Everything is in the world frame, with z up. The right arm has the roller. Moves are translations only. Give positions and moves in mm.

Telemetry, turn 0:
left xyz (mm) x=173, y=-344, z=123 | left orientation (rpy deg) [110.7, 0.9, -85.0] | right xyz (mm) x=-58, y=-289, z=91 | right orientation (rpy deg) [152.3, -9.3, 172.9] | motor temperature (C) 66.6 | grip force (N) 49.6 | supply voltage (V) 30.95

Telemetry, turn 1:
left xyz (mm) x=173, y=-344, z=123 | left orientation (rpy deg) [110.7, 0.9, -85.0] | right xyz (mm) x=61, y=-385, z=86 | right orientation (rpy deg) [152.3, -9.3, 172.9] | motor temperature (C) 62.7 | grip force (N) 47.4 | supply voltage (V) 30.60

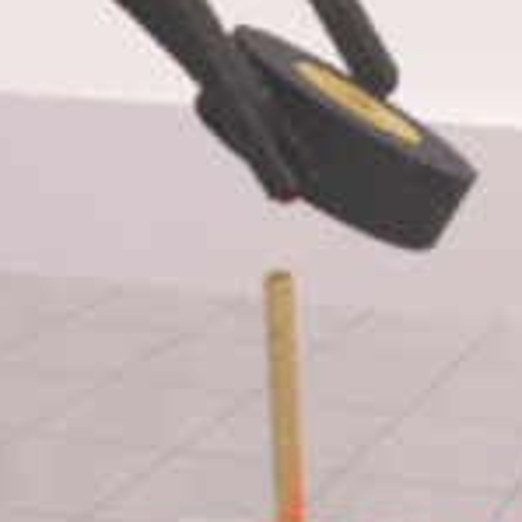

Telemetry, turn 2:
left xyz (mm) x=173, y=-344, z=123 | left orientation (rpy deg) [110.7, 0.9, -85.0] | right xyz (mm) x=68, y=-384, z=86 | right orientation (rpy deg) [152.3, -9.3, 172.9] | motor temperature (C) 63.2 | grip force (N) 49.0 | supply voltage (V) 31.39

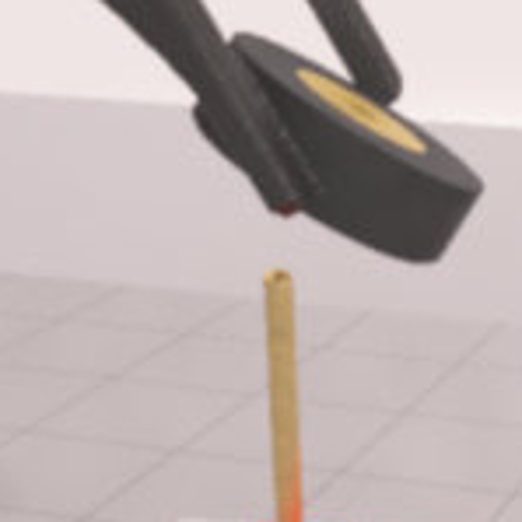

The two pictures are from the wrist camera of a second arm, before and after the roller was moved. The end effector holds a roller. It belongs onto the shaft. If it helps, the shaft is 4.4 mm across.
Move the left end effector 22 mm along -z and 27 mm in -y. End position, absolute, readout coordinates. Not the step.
x=173, y=-371, z=101
